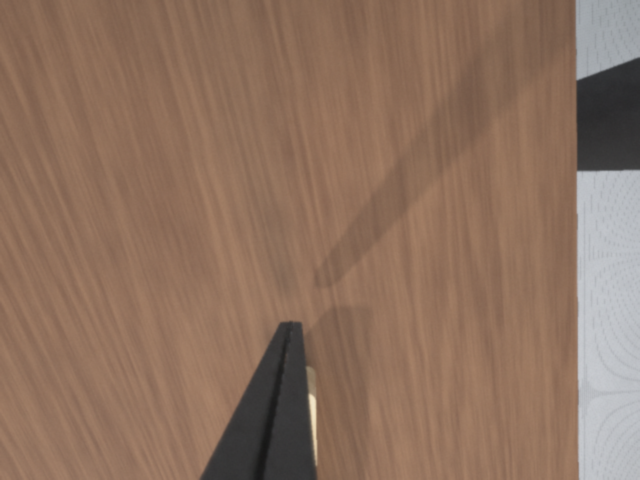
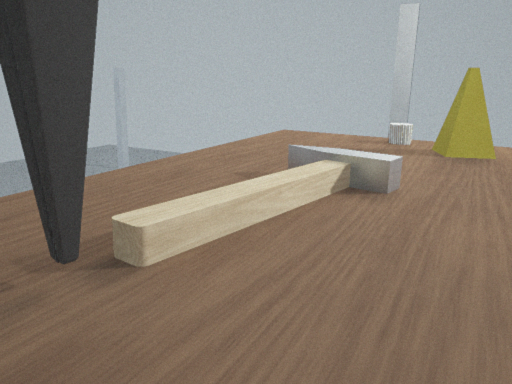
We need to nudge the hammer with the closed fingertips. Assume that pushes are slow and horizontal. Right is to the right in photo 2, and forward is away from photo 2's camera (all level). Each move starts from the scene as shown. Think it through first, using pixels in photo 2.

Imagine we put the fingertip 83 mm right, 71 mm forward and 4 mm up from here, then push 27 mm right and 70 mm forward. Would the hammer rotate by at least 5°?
Center of mass: [339, 170]
Path: [279, 201] to [314, 174]
Looking along the push, its line passes 11 mm left of the center of mass.
Pushing on the left turns it clockwise.
Answer: Yes

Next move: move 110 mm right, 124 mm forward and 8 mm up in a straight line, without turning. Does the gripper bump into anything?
Path of the gripper's tip: [64, 260] to [318, 173]
Height above the table: 9 mm to 17 mm
After 22 mm, a finger hits the hammer at [121, 221].
Answer: Yes
